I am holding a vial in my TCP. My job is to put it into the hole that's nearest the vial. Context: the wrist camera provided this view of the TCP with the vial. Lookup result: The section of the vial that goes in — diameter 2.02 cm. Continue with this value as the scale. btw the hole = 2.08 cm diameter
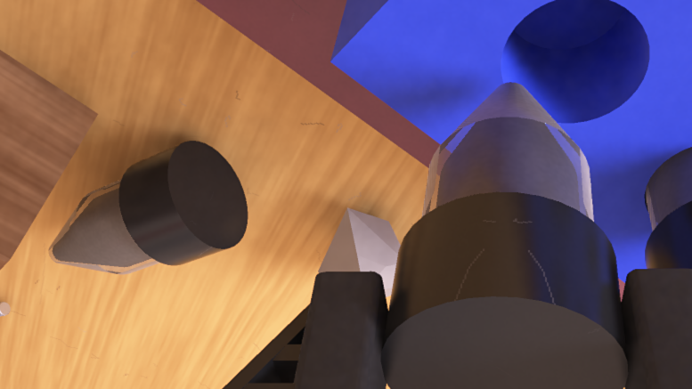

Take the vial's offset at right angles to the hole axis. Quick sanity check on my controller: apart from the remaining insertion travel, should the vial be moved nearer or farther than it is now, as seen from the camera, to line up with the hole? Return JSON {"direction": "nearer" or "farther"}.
{"direction": "nearer"}
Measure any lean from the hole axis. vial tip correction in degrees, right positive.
-2
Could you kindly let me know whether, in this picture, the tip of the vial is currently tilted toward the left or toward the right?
The tip is tilted toward the right.
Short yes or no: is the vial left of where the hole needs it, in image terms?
Yes
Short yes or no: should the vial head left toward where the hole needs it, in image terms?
No
